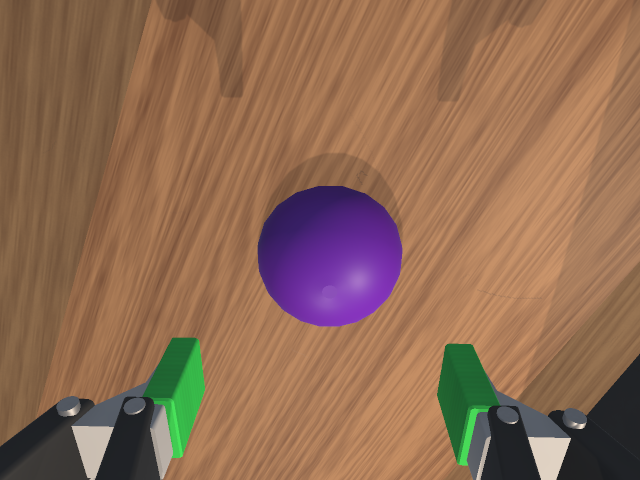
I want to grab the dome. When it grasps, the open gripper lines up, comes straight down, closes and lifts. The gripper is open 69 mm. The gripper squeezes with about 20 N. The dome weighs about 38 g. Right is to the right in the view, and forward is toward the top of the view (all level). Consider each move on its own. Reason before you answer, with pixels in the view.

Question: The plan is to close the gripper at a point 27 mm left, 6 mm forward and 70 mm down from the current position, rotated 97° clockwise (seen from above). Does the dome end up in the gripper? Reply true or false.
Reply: Open fingertips: [253, 310] and [266, 165]
Their height above the table: 2 mm
Way in: clear.
The fingers overlap it by 19 mm from their tips.
They only catch its edge, so the first finger pushes it aside.
Answer: false

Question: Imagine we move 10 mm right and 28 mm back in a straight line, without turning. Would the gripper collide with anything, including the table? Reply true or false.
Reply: Path of the gripper's tip: [321, 367] to [352, 438]
Height above the table: 72 mm to 72 mm
Nothing is in the way.
Answer: false
